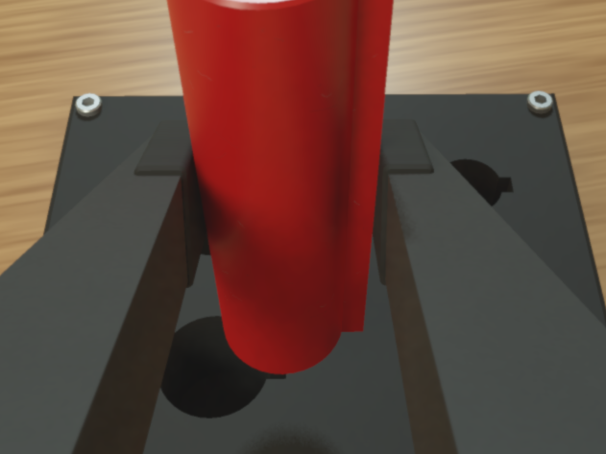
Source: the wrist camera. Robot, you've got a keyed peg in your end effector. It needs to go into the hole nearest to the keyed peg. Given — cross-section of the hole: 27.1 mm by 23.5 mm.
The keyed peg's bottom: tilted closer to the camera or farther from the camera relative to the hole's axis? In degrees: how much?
0 degrees

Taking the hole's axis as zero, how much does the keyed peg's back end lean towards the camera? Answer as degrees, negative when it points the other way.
0

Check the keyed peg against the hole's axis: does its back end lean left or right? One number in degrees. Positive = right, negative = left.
0

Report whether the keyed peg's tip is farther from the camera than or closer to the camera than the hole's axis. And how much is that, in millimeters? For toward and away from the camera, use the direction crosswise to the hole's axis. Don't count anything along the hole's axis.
4.1 mm closer

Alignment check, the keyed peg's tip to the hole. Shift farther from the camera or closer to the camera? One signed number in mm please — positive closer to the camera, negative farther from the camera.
-4.1

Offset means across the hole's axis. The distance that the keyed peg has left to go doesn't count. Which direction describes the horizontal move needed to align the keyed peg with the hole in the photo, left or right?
Left

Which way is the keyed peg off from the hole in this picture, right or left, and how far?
Right, 15.0 mm

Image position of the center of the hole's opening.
[213, 365]

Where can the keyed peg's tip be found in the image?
[283, 320]

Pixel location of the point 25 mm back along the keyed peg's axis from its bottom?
[279, 247]

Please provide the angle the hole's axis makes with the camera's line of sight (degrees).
27

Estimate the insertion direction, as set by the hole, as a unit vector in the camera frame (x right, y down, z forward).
[-0.02, 0.61, 0.80]

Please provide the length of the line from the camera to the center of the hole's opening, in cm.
18.9 cm

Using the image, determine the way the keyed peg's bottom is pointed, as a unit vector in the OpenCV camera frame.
[-0.02, 0.61, 0.80]

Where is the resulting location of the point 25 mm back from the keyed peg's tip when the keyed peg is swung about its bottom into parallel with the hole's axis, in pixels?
[279, 247]

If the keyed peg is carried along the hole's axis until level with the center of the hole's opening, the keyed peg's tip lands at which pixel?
[286, 371]
